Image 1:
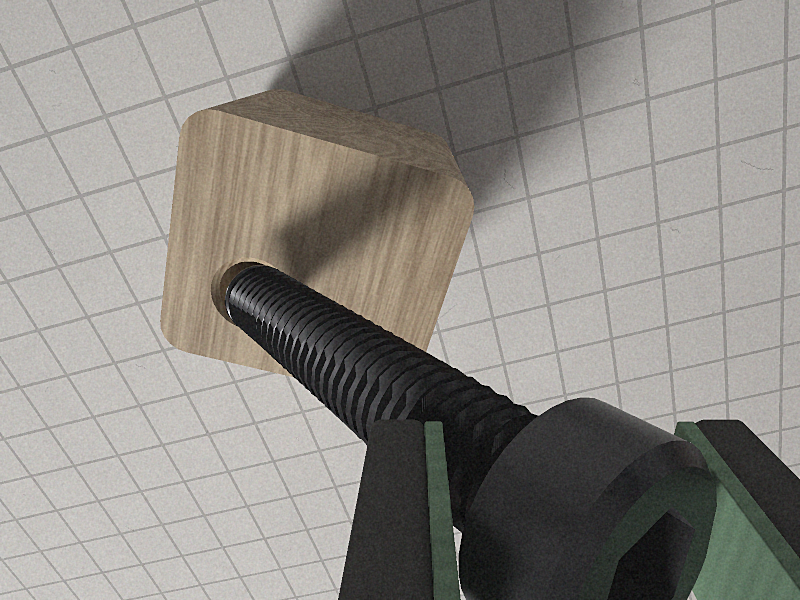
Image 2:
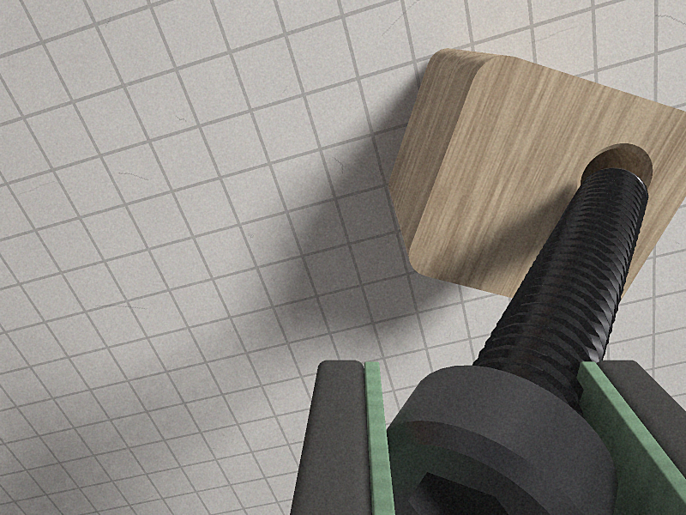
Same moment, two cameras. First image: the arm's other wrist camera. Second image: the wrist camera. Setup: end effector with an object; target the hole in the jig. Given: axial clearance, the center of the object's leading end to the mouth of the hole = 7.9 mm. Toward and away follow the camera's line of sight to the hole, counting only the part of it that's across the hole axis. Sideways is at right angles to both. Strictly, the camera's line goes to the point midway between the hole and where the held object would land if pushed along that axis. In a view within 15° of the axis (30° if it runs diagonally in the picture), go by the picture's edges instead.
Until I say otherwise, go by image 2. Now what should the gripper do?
Tilt the object's tail end 20° up in the image and 29° away from the camera, pivoting on its tip. Move the object 4.6 mm up in the image and 2.5 mm away from the camera. Then push it straight in.
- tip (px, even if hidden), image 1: [257, 296]
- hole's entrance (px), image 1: [251, 294]
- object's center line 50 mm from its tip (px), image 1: [338, 355]
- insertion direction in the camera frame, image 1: [0.00, -0.42, 0.91]
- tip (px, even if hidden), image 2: [611, 196]
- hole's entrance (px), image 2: [614, 180]
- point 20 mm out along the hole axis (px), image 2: [650, 199]
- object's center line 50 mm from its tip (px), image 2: [579, 269]
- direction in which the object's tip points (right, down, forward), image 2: [0.56, -0.44, 0.70]
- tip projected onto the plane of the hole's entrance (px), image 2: [599, 188]
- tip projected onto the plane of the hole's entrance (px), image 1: [264, 286]
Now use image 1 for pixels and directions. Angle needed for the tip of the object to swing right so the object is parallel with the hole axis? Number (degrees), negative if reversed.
24
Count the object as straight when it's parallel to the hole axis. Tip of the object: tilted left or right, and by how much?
Left by 24°
